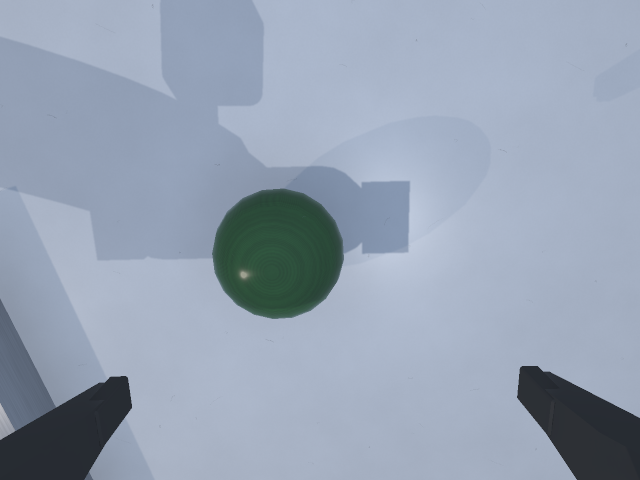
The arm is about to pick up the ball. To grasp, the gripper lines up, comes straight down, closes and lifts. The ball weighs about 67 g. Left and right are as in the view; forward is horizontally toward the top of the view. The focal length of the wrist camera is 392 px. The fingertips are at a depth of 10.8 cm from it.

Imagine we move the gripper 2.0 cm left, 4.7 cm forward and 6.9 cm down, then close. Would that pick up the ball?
No

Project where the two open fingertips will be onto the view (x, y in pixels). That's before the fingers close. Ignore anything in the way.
(147, 195) and (399, 188)

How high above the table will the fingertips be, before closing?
4.2 cm
